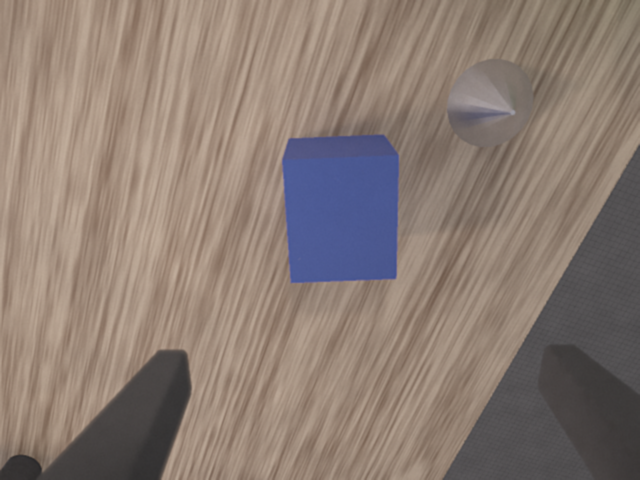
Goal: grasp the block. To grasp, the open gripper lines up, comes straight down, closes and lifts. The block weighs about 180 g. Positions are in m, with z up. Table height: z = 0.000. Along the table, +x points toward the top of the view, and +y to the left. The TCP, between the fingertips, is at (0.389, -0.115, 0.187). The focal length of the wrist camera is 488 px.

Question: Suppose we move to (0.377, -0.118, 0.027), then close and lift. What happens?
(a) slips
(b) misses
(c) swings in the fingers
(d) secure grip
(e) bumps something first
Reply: d
